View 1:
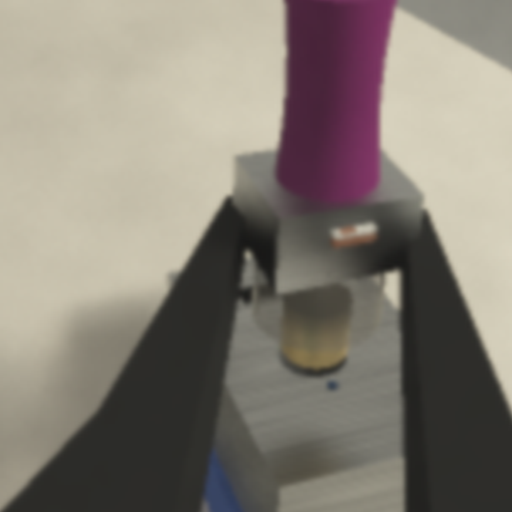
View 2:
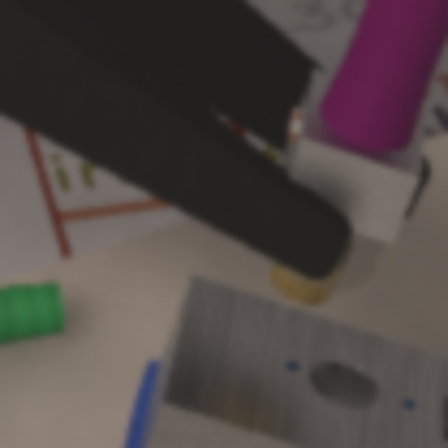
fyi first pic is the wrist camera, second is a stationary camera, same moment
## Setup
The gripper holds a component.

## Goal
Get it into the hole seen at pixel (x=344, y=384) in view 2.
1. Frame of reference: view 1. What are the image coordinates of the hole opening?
x=312, y=354
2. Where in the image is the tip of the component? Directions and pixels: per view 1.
x=314, y=347
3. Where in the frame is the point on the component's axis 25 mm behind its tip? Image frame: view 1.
x=324, y=212
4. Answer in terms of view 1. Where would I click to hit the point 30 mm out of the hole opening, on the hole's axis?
x=322, y=206
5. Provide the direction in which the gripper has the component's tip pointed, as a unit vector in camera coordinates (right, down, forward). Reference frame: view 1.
[-0.03, 0.83, 0.56]
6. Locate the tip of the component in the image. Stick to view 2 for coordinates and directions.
x=300, y=285
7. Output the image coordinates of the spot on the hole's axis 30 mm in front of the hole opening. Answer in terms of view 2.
x=408, y=235
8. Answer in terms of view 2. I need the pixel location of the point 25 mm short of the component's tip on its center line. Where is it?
x=352, y=156
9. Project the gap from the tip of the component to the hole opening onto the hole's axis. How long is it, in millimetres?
11.8 mm
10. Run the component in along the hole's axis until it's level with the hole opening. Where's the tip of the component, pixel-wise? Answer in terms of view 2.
x=277, y=343
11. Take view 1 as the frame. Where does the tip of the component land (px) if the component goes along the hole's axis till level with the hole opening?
x=310, y=404
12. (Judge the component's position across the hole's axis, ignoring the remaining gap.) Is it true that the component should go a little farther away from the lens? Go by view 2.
No
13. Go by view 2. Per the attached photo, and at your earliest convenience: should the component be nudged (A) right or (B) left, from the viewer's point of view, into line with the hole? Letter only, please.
A
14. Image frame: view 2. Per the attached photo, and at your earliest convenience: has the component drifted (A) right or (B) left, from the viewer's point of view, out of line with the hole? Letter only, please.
B
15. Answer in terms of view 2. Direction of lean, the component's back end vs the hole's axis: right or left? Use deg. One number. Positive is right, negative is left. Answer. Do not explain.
0
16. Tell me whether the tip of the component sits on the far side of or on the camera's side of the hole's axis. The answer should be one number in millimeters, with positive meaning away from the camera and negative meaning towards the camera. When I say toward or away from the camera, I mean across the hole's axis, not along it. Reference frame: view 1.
-13.1
